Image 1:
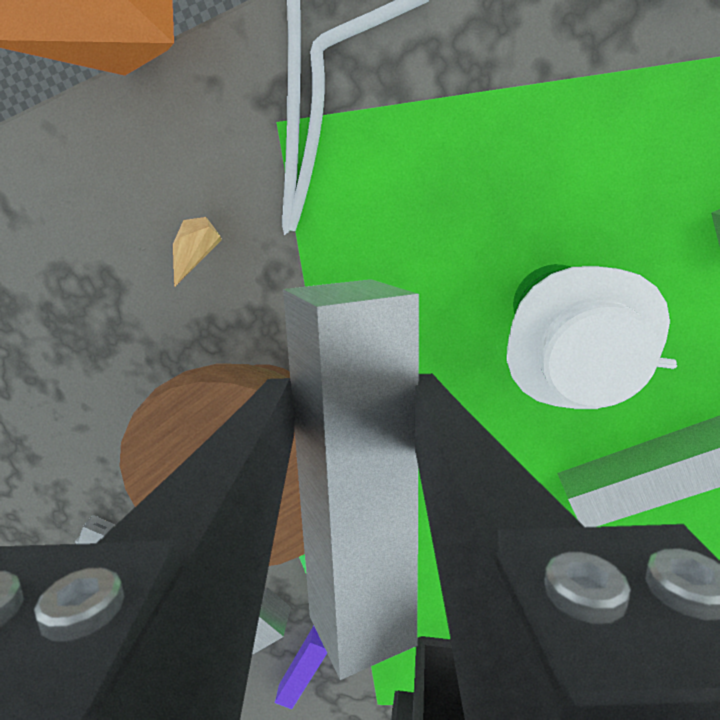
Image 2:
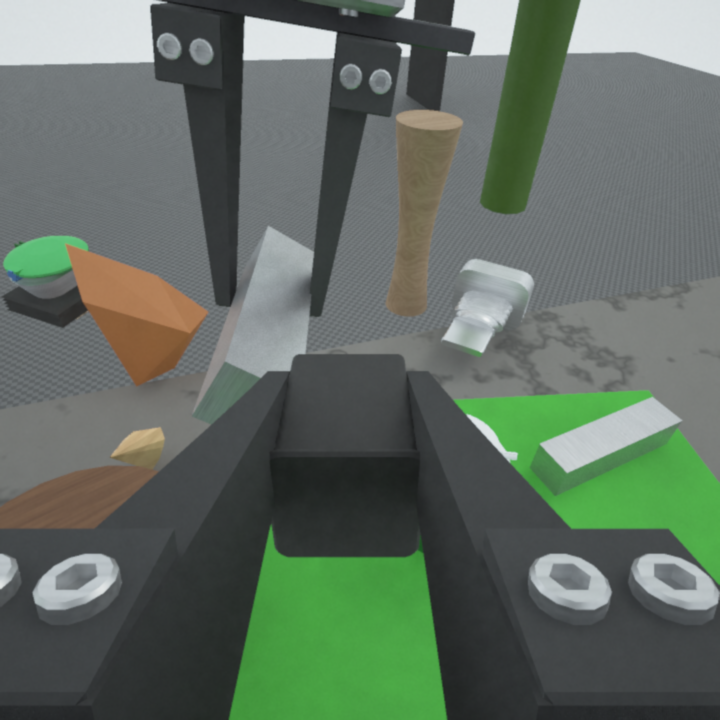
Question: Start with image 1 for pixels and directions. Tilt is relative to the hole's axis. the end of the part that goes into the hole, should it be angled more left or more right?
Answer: left

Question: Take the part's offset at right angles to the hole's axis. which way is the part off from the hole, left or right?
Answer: left

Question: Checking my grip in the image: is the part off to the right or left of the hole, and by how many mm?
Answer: Left, 28.8 mm

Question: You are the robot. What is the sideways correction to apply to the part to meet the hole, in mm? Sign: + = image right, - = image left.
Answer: +28.8 mm

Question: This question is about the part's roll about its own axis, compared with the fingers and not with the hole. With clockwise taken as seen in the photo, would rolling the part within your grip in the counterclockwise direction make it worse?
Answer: Yes

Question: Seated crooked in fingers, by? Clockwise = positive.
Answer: -25°

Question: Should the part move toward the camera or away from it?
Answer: toward

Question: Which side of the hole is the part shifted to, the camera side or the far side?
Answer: The far side, 7.4 mm.

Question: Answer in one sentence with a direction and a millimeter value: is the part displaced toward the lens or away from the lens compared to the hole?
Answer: It is displaced 7.4 mm away from the lens.

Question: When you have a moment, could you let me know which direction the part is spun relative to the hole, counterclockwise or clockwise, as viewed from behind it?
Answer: Counterclockwise

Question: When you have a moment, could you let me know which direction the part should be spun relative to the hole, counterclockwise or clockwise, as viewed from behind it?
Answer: Clockwise

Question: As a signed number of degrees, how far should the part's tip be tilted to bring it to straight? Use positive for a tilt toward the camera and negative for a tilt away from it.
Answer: +3°

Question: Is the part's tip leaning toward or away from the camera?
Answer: It's leaning away from the camera.
